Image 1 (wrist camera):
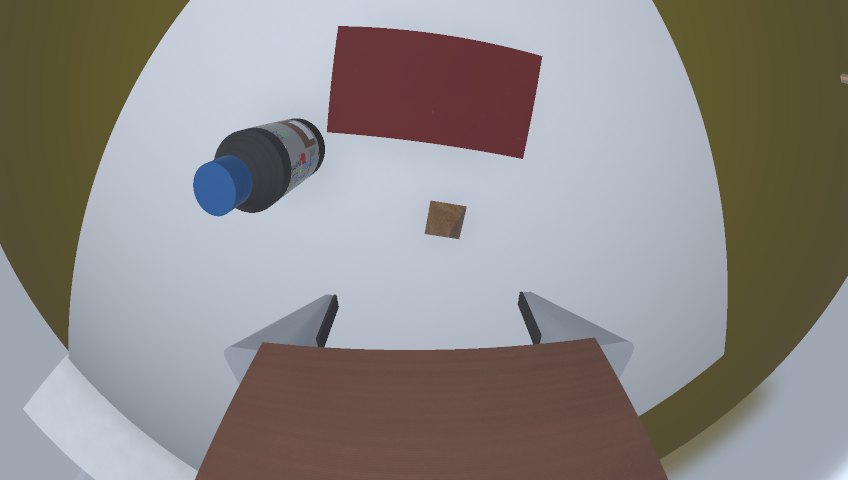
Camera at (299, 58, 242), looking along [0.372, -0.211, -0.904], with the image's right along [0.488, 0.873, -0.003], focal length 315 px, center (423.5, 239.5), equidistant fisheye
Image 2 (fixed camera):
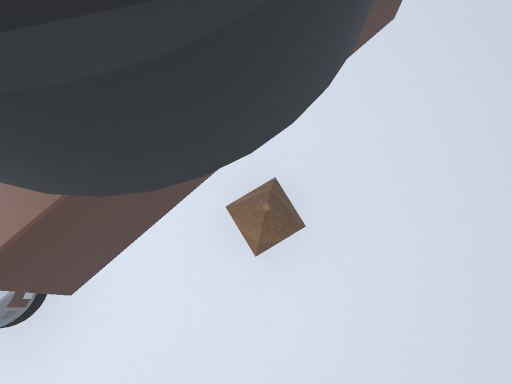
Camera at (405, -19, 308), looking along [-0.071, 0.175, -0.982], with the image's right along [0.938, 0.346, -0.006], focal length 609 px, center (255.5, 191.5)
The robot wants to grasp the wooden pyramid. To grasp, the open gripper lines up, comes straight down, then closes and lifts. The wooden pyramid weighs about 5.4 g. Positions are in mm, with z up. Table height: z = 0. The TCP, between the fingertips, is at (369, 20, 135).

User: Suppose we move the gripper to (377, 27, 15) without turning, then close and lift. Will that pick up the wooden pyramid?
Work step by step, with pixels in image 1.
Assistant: Open fingertips: (388, 211) and (489, 210)
Their height above the table: 15 mm
Way in: clear.
Between the pads: nothing. They close 2 mm to the side of it.
Answer: No.

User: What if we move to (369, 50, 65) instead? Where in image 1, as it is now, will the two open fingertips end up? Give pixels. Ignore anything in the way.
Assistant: (405, 212) and (531, 211)

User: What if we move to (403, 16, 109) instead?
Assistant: (379, 319) and (520, 316)
